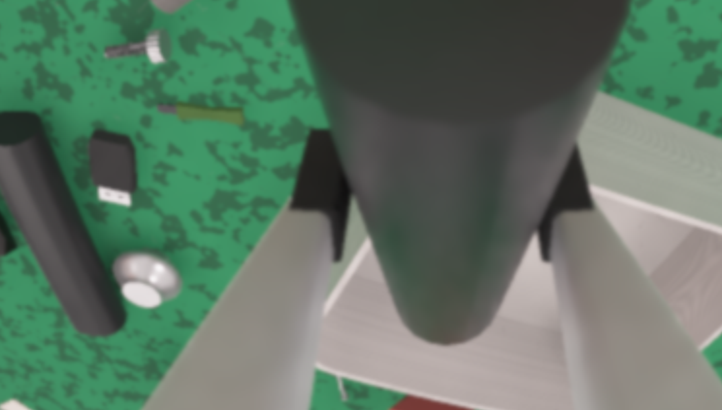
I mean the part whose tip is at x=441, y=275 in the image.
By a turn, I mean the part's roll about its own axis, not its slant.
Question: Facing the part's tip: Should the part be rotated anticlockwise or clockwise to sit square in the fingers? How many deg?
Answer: 17° anticlockwise
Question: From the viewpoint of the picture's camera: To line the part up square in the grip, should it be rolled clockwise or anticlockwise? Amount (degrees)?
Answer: 17° clockwise
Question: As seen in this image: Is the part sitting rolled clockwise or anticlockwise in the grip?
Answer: anticlockwise
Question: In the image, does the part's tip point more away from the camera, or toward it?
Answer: away
